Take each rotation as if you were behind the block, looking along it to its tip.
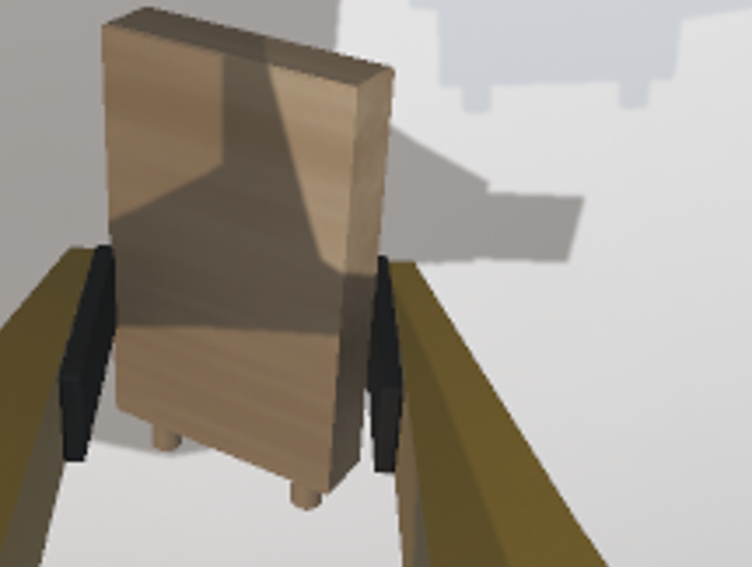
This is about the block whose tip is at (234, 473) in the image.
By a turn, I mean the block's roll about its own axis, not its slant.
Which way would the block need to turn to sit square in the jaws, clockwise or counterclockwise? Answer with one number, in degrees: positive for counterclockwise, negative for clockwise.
31
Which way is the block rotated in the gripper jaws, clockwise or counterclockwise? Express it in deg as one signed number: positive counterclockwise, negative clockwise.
-31
